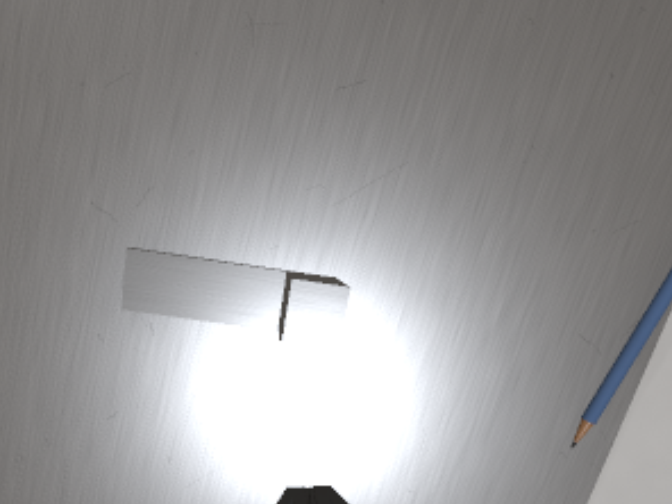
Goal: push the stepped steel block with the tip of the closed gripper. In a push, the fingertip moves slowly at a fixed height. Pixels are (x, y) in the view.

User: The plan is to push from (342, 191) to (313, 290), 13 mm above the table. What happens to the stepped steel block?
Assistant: It slides, and turns clockwise by about 35° (seen from above).
